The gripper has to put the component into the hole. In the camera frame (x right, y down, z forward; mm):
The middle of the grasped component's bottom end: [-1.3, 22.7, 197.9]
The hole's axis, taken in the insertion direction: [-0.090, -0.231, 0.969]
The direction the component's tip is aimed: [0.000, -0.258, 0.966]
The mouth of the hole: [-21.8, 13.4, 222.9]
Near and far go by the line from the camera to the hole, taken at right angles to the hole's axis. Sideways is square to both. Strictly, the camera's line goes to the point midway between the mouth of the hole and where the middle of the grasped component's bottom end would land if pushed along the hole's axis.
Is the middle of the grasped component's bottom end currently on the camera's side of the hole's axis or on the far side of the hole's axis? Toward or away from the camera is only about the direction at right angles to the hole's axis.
far side
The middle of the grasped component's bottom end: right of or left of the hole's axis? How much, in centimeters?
1.77 cm right
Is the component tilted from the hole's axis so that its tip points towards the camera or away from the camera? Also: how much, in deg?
1° towards
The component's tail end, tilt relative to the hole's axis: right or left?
left
